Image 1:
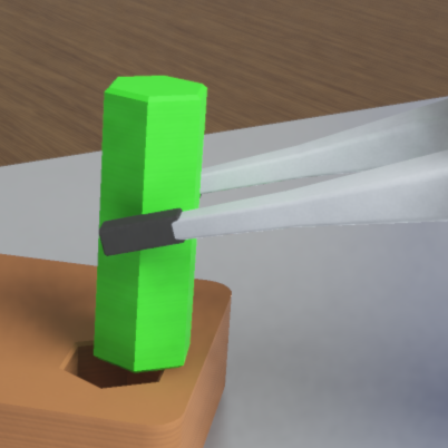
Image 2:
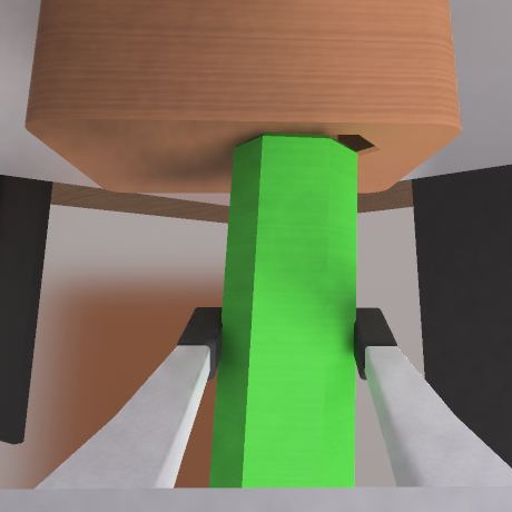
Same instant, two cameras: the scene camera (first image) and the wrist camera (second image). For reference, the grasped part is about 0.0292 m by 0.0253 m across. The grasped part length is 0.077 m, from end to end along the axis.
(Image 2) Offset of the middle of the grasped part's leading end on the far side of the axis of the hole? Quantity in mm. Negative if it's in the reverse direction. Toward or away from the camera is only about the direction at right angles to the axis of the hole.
-6.8
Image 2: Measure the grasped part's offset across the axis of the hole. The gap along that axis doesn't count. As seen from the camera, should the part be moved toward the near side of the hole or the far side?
far
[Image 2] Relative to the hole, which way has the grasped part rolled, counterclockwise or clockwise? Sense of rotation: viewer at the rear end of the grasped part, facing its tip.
Counterclockwise
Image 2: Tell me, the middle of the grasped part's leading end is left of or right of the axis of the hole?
Left
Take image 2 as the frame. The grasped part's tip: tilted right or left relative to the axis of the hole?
Right
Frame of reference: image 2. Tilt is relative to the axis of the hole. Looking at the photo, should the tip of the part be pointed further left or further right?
It should be pointed further left.
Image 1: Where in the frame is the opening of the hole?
(116, 361)
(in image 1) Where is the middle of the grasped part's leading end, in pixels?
(142, 353)
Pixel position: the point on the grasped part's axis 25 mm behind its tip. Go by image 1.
(146, 271)
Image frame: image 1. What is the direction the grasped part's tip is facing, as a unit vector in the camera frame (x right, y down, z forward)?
[-0.05, 0.94, 0.32]
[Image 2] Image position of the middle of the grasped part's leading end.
(296, 146)
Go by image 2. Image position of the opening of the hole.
(316, 149)
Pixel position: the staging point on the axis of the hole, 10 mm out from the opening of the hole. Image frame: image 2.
(316, 189)
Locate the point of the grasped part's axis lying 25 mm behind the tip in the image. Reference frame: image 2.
(291, 254)
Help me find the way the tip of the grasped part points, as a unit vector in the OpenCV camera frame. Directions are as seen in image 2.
[0.03, -0.95, 0.30]
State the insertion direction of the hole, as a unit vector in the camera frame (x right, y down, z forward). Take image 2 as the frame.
[-0.02, -0.96, 0.30]
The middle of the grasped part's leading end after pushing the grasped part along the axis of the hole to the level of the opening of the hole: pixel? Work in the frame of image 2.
(296, 142)
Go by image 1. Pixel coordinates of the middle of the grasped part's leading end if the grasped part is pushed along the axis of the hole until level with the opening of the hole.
(142, 355)
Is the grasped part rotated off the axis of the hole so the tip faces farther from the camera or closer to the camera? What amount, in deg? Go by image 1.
3 degrees closer
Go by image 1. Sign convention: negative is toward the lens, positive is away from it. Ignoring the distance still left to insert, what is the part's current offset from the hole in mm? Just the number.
4.0
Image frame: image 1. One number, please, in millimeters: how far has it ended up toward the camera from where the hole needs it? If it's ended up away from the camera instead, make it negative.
-4.0 mm
